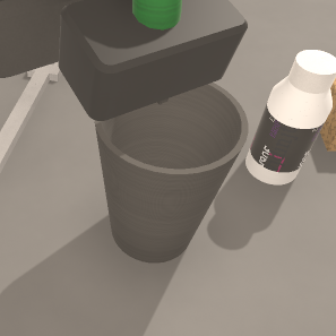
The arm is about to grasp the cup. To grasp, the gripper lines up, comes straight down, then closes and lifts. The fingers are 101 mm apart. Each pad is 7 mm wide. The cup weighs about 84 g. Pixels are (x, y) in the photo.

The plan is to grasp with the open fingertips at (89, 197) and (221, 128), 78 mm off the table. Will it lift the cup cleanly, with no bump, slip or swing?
Yes
